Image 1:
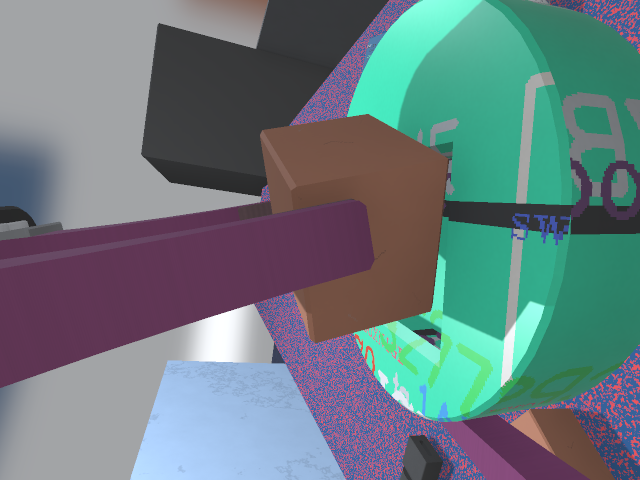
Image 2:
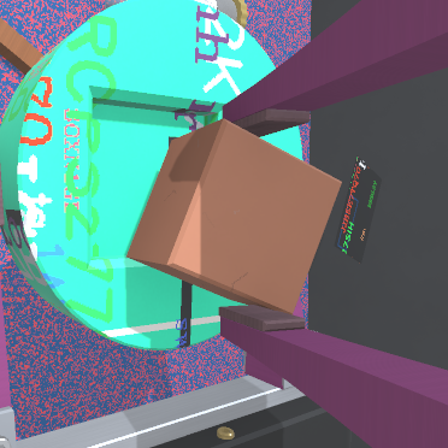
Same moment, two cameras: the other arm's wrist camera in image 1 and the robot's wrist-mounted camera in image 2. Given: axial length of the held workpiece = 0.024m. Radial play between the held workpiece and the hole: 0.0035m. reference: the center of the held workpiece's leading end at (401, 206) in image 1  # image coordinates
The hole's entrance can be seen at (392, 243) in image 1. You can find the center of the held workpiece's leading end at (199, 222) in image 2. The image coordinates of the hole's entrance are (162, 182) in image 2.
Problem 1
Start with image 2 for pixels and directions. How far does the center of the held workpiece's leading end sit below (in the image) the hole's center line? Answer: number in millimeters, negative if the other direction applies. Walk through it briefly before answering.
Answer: Leading end at (199, 222), hole at (162, 182)
Gap along the axis ≈ 3.6 mm
Pushed straight in, it lands at (190, 221)
Its miss has a component of 39.1 px down in the image
Scale that way ≈ 3.99 px/mm
Offset = 39.1 / 3.99 = 9.8 mm
Final answer: 9.8
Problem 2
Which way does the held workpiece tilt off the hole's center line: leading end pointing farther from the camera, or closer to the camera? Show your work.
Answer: If it were straight, the held workpiece would be seen about 41° from end-on
It's seen about 29° from end-on
Its tail end leans 41 - 29 = 12° closer to the camera, so its leading end points farther from the camera
Final answer: farther
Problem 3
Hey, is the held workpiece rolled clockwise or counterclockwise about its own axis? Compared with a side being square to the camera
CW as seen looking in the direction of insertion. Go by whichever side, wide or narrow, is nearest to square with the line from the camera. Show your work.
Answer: Across its leading end, its midline runs from (179, 275) to (220, 169)
Square to the camera, that would run from (199, 279) to (200, 164)
So it's rolled about 23° clockwise
Final answer: clockwise
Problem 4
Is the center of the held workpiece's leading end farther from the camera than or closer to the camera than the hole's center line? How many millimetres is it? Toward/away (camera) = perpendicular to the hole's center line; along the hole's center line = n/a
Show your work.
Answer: Image 2: leading end at (199, 222), hole at (162, 182)
Image 1: leading end at (401, 206), hole at (392, 243)
Let g be the gap along the axis, d the offset away from image 2's camera, and s the offset downward in image 2
s ≈ 9.8 mm
In image 2 it looks 8.8 mm out along the axis: 0.59 g + 0.81 d - 0.06 s = 8.8
In image 1 it looks -1.9 mm out along the axis: 0.89 g - 0.07 d - 0.46 s = -1.9
Solving: g = 3.6 mm, d = 8.9 mm
Final answer: 8.9 mm farther
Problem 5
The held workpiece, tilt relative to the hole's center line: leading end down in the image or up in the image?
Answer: down
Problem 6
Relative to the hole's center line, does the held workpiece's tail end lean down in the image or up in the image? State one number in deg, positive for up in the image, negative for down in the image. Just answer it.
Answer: 3
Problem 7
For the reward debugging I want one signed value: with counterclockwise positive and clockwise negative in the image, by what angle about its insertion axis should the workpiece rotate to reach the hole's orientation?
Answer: 23°
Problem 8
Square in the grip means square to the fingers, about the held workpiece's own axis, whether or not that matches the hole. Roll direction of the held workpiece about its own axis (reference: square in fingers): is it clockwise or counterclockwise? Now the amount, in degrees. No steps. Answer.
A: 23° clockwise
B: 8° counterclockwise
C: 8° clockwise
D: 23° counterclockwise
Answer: A
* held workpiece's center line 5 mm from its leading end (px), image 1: (378, 210)
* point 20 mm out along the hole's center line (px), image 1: (309, 245)
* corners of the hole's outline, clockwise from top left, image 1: (363, 167), (445, 154), (433, 353), (359, 299)
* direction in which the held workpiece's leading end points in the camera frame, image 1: [0.96, -0.21, 0.20]
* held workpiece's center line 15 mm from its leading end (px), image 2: (233, 221)
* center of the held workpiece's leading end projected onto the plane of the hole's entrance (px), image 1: (416, 206)
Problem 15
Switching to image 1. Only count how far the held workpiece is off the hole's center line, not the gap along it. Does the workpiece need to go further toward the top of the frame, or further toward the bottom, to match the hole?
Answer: Further toward the bottom
